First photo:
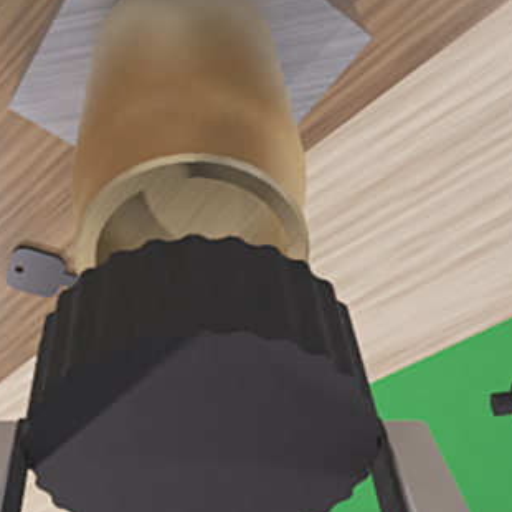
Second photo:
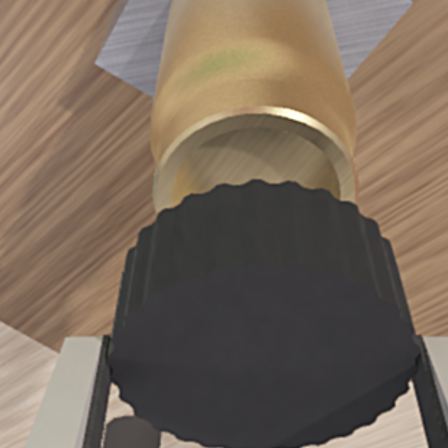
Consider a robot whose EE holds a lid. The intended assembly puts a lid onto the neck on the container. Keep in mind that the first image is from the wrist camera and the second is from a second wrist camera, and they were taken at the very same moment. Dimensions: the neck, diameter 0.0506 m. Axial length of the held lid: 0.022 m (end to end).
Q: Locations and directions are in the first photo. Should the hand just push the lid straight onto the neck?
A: Yes. It's lined up and straight, so push it straight on.

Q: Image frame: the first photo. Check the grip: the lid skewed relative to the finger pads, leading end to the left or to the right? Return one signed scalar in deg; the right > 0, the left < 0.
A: 0
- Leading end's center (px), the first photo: [196, 363]
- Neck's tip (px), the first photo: [191, 263]
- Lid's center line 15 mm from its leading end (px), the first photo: [199, 426]
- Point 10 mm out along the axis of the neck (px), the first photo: [192, 293]
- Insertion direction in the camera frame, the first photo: [0.00, -0.72, 0.70]
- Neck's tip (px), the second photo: [255, 202]
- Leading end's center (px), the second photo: [259, 291]
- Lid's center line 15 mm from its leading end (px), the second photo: [261, 347]
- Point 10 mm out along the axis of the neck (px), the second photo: [256, 228]
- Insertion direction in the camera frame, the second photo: [0.00, -0.72, 0.70]
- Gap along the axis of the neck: 30.2 mm
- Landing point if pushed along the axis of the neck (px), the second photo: [255, 202]
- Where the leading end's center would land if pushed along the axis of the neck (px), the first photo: [191, 262]
